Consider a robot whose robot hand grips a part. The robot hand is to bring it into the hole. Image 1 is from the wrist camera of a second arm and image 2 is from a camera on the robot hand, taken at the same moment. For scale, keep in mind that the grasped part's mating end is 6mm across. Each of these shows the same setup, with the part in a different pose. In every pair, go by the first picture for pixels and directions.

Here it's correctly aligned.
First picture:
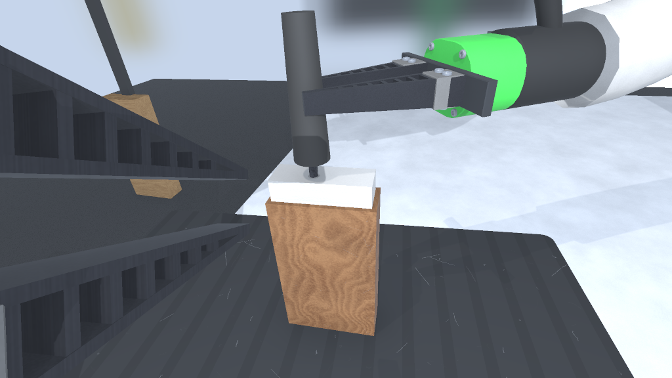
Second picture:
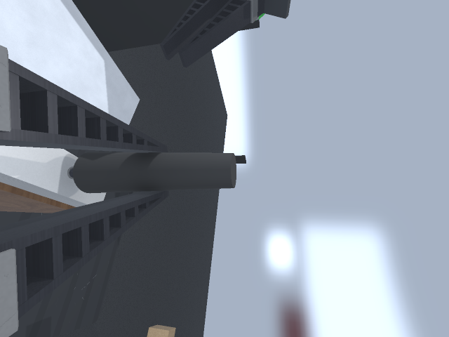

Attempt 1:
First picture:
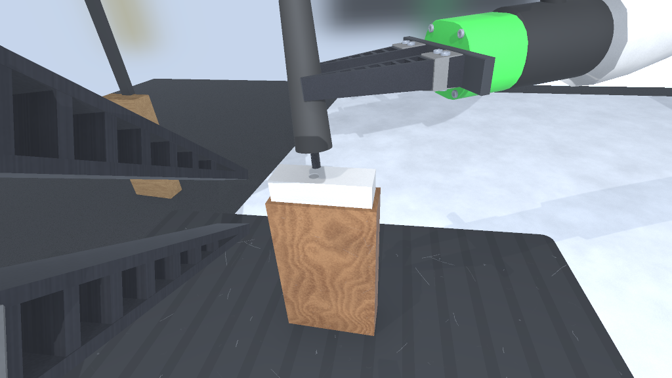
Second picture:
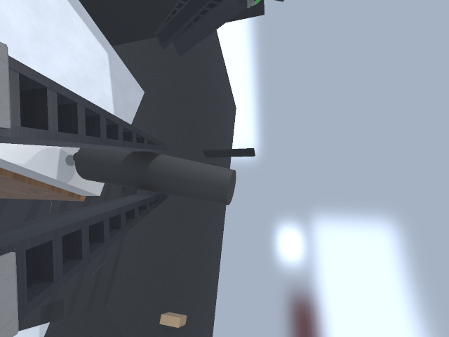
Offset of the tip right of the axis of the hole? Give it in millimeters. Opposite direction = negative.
2.3

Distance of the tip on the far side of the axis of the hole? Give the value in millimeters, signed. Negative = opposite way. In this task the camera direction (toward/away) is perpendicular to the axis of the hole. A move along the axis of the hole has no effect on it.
-1.6

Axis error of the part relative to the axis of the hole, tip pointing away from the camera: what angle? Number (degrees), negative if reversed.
-10

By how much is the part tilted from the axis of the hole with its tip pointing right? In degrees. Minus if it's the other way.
2

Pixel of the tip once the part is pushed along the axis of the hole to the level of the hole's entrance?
x=317, y=176

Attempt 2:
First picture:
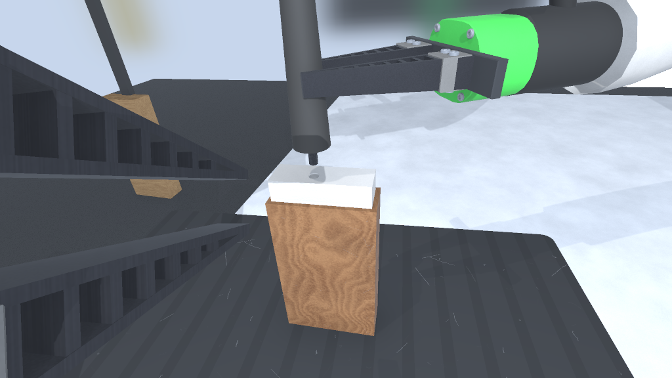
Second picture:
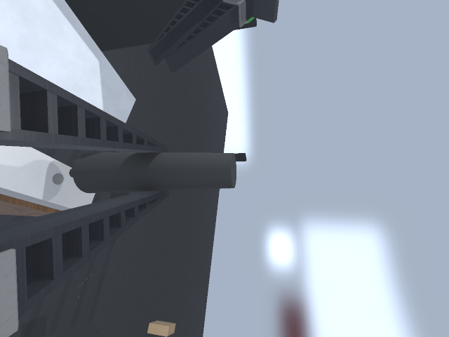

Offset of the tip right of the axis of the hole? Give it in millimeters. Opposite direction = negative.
0.6

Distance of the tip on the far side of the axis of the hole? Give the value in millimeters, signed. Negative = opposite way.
-3.6

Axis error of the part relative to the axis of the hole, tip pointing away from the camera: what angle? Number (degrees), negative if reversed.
0

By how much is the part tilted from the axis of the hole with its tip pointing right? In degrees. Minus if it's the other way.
0

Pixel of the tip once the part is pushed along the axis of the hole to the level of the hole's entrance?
x=315, y=178

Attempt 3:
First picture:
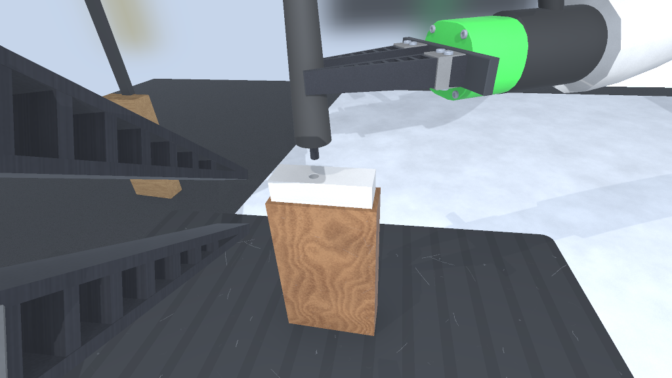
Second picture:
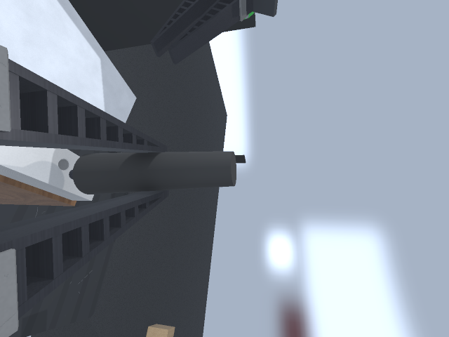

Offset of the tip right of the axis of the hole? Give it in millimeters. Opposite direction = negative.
1.8

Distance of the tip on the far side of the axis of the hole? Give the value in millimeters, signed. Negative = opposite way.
6.5

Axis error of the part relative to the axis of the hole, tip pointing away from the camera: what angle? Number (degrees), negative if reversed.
1

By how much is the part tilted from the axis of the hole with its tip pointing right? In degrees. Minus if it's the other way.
0

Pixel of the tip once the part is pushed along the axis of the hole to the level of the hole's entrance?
x=316, y=171
